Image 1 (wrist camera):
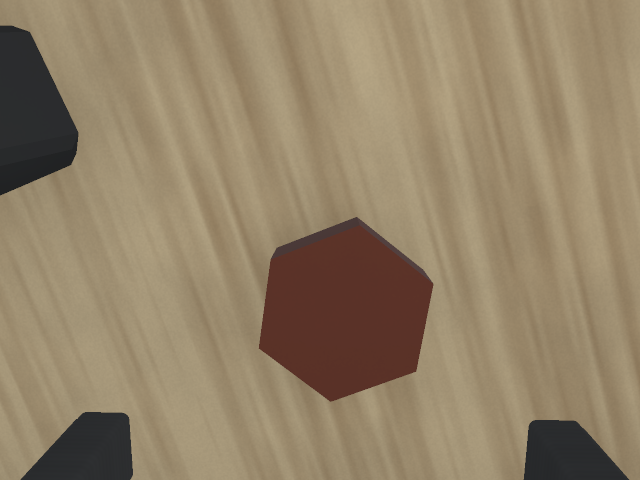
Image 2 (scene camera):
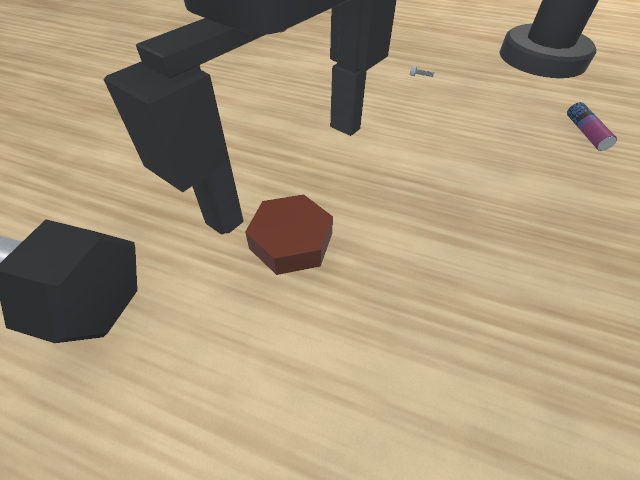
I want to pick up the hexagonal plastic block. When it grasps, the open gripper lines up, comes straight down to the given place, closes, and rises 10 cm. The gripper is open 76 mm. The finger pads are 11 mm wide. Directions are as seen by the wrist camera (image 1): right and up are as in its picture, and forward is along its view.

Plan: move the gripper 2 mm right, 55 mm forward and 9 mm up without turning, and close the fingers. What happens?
It's held firmly, and lifts cleanly.

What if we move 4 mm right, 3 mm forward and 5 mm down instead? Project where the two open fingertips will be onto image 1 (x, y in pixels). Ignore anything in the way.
[155, 463] and [538, 471]

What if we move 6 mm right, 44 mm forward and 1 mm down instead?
[209, 387] and [481, 391]

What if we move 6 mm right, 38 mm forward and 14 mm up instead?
[207, 335] and [491, 340]
